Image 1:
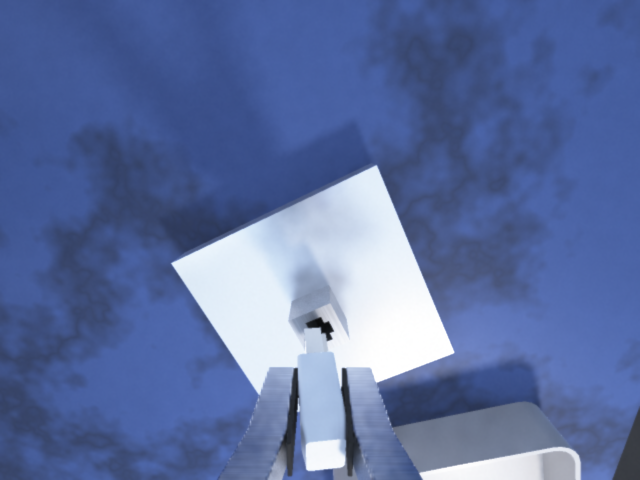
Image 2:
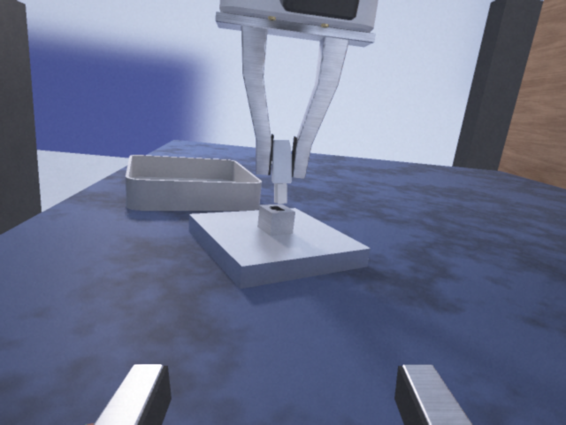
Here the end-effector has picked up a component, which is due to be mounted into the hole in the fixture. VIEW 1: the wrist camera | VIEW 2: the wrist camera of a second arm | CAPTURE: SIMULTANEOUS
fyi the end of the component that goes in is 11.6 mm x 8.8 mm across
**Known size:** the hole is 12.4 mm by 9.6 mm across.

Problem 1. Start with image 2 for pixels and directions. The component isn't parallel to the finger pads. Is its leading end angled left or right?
Right

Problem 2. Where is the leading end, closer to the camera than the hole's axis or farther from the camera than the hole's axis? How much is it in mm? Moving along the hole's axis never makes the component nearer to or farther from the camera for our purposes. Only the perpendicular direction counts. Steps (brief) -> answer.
Image 2: leading end at (281, 202), hole at (277, 208)
Image 1: leading end at (312, 338), hole at (319, 331)
Let g be the gap along the axis, d the offset away from image 2's camera, and s the offset to the right in image 2
s ≈ 2.9 mm
In image 2 it looks 4.7 mm out along the axis: 0.96 g + 0.27 d = 4.7
In image 1 it looks 2.9 mm out along the axis: 0.56 g + 0.83 d - 0.08 s = 2.9
Solving: g = 4.7 mm, d = 0.6 mm
Answer: 0.6 mm farther

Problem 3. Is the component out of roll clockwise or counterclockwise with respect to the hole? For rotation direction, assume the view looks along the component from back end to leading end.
Clockwise

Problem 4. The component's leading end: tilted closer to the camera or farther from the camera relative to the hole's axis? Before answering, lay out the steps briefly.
If it were straight, the component would be seen about 75° from end-on
It's seen about 83° from end-on
Its back end leans 83 - 75 = 8° farther from the camera, so its leading end points closer to the camera
Answer: Closer

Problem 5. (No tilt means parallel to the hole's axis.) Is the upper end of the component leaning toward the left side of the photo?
Yes
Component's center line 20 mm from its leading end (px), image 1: (316, 378)
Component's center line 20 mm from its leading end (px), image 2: (281, 175)
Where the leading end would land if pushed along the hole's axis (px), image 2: (281, 208)
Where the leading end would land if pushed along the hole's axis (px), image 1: (312, 332)

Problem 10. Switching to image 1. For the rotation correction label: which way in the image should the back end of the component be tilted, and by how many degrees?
Left, 6°
